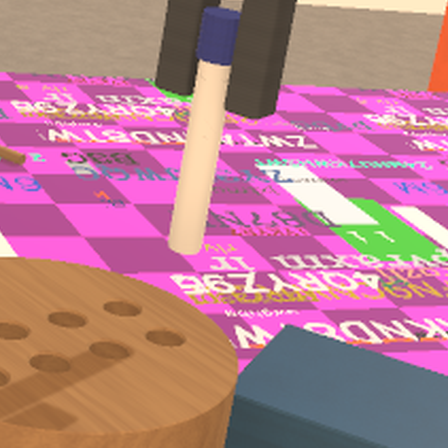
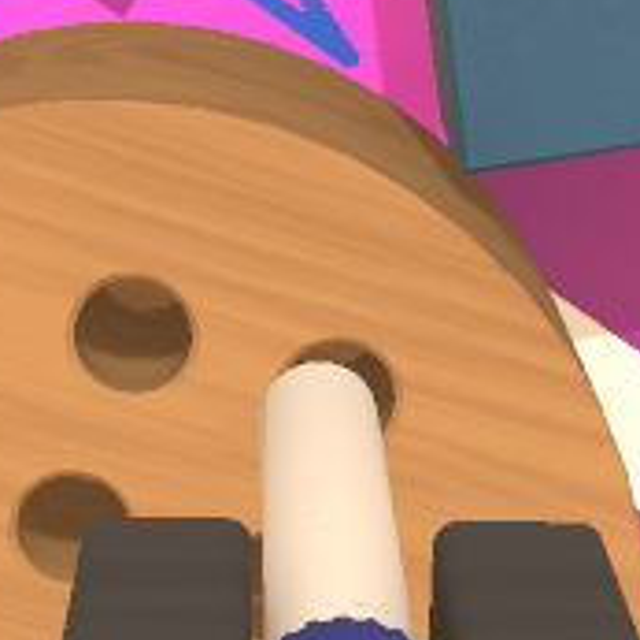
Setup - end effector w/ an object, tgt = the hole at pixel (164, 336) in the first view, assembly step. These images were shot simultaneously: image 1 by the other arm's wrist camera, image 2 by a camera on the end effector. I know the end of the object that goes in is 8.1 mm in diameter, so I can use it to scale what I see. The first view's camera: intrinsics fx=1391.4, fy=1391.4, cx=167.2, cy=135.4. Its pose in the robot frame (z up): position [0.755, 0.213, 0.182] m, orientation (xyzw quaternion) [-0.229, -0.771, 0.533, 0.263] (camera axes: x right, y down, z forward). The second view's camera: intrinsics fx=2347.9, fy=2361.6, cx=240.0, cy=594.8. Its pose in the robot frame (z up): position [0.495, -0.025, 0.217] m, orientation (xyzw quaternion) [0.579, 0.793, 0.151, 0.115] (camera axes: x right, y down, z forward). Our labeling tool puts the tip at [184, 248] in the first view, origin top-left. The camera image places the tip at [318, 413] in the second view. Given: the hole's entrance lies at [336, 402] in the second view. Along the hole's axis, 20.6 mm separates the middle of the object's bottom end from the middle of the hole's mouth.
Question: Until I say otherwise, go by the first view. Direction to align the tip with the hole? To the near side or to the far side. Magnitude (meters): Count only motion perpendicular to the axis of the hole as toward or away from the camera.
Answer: near side, 0.006 m
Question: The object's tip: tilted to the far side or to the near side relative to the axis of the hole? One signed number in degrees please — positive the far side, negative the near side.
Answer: 0.9
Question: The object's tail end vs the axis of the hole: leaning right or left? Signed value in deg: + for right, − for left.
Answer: -0.1
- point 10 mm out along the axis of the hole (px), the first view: [171, 298]
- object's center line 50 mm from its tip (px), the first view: [220, 45]
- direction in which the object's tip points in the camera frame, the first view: [-0.16, 0.94, 0.31]
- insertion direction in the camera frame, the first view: [-0.16, 0.94, 0.29]
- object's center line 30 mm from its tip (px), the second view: [333, 579]
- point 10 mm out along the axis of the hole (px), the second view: [341, 442]
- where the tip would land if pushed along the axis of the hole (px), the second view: [312, 333]
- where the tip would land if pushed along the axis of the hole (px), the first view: [170, 326]
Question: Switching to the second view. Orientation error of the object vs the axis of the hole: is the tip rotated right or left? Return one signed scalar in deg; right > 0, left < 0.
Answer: -0.3
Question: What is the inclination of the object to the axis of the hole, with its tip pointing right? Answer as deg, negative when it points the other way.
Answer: -0.3
